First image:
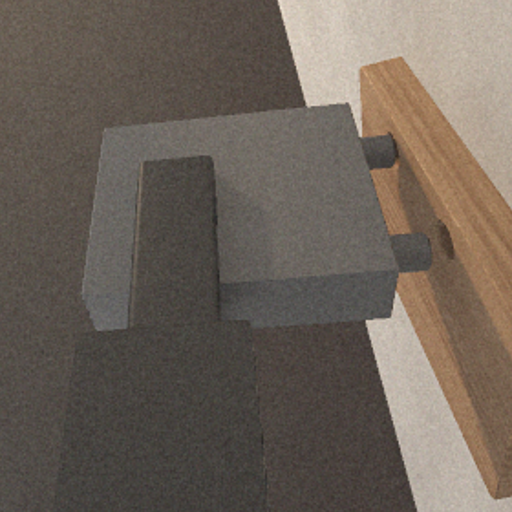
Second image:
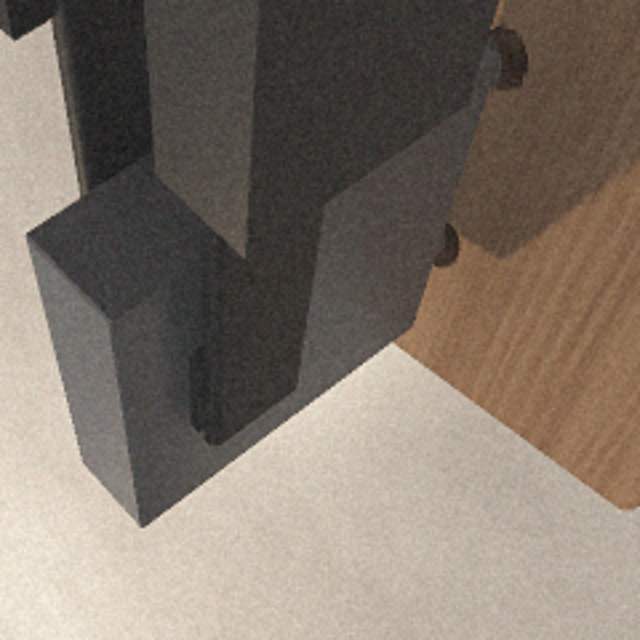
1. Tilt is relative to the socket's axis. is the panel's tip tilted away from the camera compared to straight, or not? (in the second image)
no

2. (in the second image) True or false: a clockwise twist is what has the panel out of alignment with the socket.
True

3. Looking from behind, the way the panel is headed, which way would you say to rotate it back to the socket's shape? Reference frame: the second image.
Counterclockwise.

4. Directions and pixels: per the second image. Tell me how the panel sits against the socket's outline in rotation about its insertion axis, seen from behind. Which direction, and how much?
Clockwise, 2 degrees

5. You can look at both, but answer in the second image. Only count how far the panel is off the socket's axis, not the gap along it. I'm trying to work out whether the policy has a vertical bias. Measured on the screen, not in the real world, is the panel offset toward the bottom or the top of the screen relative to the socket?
Top

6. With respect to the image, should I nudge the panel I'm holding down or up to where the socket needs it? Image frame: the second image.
down

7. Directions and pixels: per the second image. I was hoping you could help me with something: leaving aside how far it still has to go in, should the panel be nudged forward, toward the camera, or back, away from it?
back

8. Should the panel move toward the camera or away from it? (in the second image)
away

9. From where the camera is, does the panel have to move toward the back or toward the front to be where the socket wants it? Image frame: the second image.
back
